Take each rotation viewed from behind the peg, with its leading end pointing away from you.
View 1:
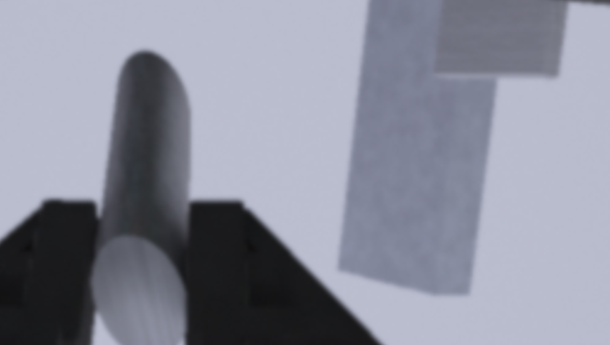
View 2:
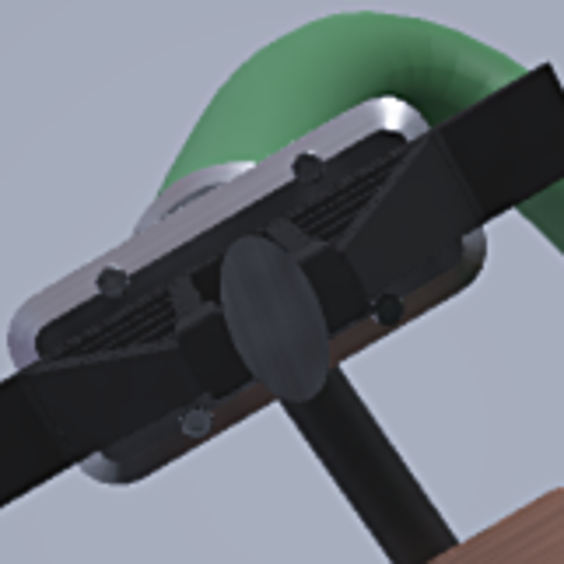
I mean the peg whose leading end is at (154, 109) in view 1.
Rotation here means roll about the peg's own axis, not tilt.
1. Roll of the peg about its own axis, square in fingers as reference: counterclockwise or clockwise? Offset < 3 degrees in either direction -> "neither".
Counterclockwise
